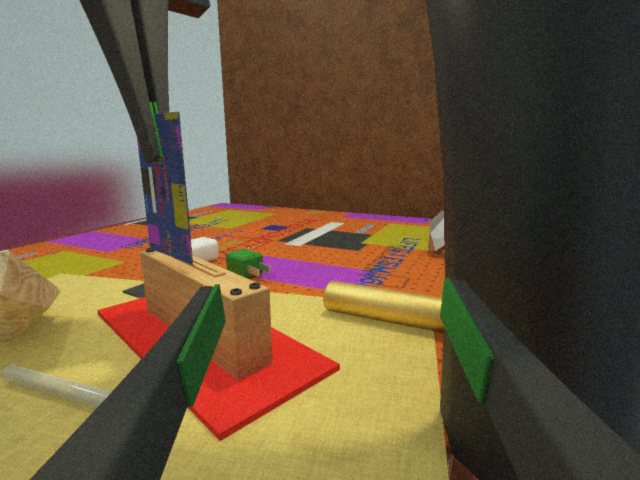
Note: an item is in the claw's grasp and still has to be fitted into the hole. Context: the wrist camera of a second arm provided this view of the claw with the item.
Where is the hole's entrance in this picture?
(195, 262)
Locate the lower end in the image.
(170, 256)
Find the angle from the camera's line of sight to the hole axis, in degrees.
73.3
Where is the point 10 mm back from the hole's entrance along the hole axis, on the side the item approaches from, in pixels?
(194, 246)
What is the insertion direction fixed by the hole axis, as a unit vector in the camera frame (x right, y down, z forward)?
[0.01, 0.97, 0.25]
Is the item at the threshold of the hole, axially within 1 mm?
No
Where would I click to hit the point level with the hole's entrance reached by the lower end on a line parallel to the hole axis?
(170, 261)
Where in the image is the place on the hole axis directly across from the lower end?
(195, 257)
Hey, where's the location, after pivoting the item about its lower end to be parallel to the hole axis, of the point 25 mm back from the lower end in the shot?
(166, 217)
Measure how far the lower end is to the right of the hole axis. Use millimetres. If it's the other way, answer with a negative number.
-14.7
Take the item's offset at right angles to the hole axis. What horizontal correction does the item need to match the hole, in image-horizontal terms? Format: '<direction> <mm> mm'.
right 14.7 mm
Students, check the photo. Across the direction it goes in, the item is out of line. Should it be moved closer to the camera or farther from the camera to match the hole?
Closer
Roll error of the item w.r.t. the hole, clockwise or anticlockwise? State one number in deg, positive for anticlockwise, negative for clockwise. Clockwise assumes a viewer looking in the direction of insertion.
3.6
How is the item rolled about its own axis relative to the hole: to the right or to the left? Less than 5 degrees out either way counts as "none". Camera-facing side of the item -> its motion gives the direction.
none
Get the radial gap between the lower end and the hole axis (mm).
16.9
